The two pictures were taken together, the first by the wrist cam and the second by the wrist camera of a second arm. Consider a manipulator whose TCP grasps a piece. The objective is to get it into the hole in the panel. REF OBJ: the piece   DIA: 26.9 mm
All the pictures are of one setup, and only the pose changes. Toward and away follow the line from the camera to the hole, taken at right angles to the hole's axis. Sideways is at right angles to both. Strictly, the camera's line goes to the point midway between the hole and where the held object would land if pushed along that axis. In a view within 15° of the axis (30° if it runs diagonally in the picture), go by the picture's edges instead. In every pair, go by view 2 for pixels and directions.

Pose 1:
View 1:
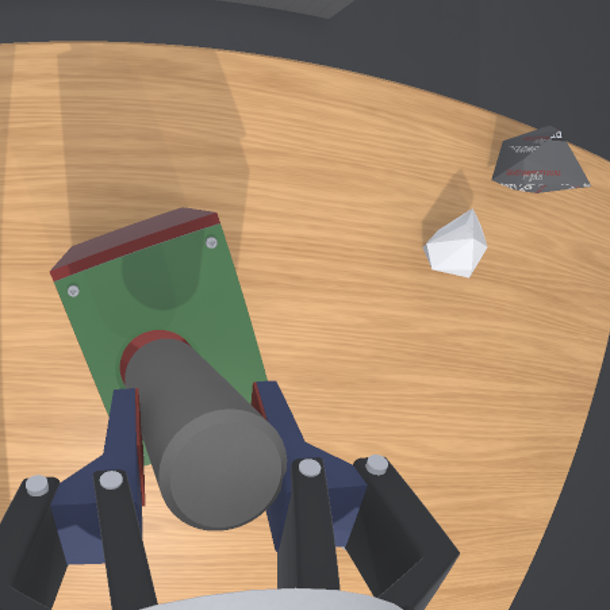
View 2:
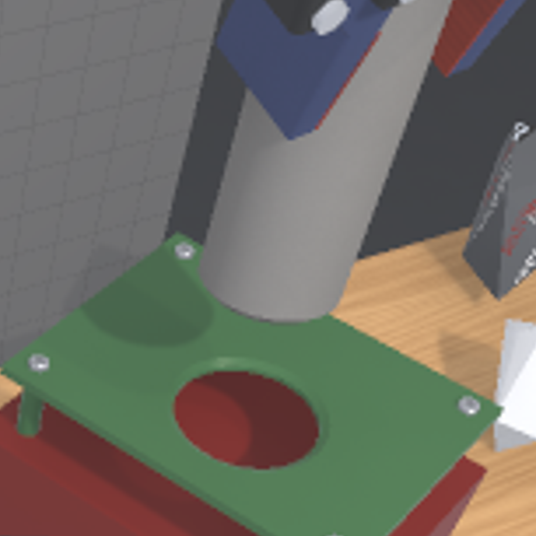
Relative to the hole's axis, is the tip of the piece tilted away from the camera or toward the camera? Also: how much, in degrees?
6° toward

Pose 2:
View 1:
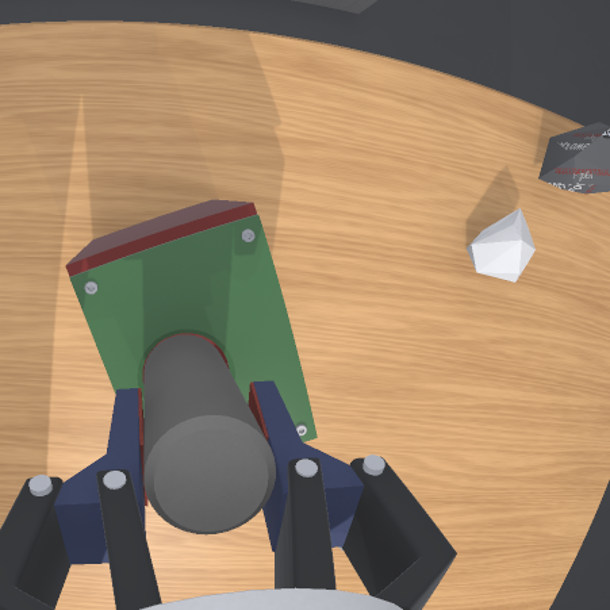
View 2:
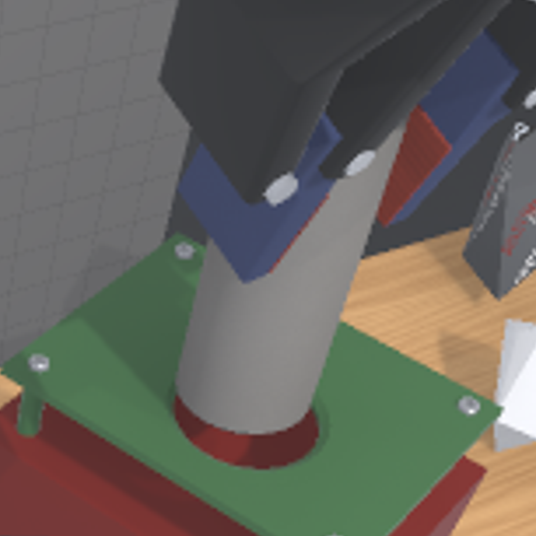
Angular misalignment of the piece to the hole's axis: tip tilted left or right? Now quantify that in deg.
2° right
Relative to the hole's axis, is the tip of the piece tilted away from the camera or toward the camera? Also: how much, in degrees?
2° toward

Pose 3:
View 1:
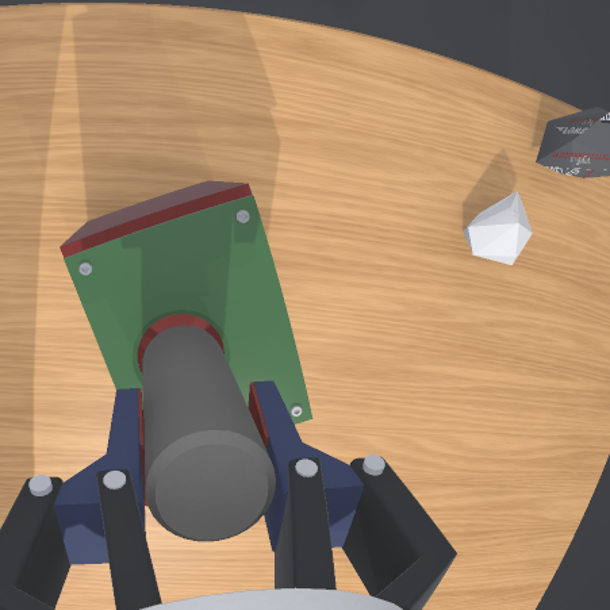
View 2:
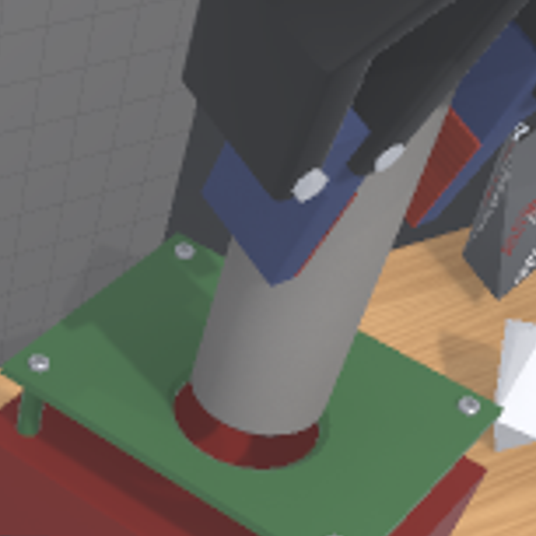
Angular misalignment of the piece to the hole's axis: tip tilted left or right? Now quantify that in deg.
0°
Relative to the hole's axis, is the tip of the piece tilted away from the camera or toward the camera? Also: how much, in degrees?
0°

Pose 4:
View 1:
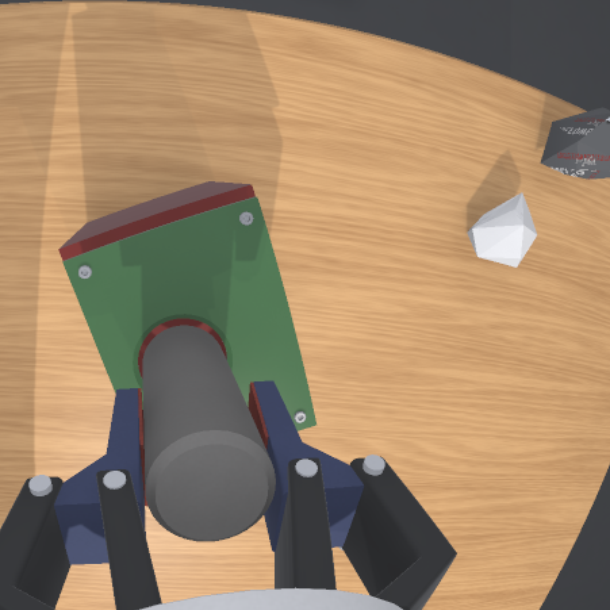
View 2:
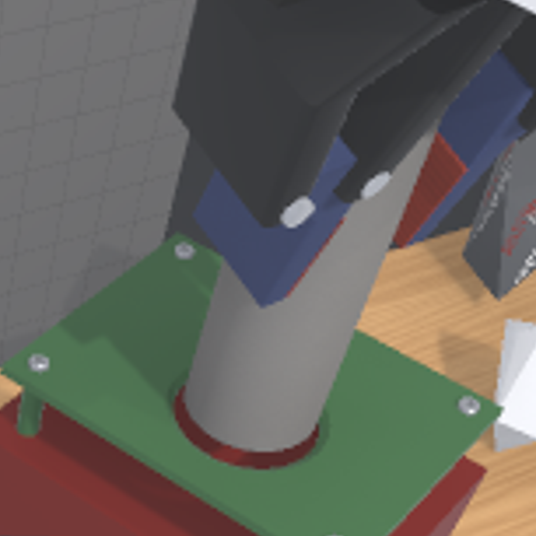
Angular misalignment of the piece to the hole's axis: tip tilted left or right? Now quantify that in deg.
0°
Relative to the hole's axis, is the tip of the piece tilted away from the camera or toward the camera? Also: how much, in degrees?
0°
